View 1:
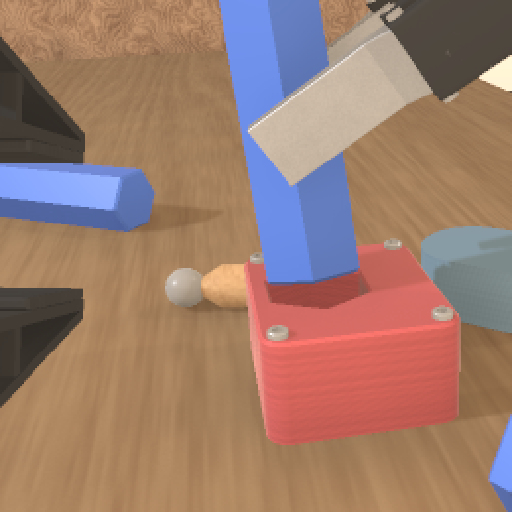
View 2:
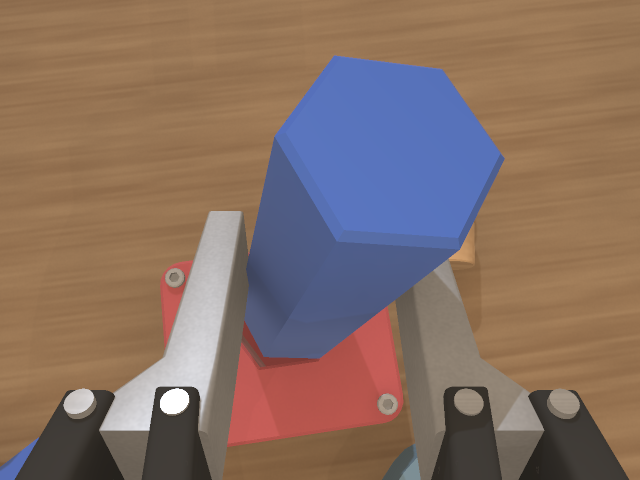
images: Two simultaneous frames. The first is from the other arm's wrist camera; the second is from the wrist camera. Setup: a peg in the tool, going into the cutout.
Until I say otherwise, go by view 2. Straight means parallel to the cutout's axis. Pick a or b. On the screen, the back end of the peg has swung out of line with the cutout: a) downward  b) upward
b
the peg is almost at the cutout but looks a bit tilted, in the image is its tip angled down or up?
its tip is angled down.
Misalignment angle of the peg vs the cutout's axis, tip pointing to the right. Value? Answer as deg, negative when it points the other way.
-11
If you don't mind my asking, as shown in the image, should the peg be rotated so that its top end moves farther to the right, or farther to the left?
Its top end should move 11° farther to the left.
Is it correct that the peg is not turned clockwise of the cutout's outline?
No
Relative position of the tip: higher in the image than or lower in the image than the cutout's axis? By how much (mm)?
Higher, 0.5 mm
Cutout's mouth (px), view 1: (317, 285)
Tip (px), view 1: (314, 273)
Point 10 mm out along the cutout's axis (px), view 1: (315, 257)
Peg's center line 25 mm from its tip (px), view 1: (302, 198)
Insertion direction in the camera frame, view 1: [0.04, 0.94, 0.34]
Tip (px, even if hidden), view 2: (292, 310)
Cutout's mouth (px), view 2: (282, 313)
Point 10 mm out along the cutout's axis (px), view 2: (279, 309)
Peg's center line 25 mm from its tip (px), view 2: (305, 290)
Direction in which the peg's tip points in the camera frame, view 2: [-0.19, 0.34, 0.92]
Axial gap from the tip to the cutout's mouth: 3.1 mm
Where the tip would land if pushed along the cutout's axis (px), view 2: (292, 312)
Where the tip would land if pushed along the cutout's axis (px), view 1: (315, 281)
